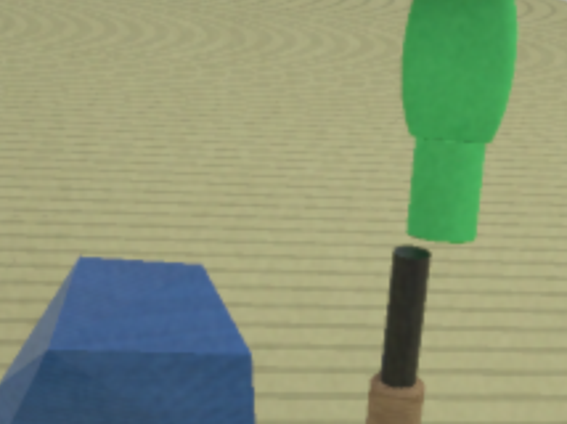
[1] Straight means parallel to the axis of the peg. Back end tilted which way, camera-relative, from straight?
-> Away from the camera.
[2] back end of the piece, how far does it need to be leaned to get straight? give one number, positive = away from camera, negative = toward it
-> -10°
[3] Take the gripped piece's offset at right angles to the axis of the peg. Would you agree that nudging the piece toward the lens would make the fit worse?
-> No
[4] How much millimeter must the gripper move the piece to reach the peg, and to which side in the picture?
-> 3.7 mm to the left
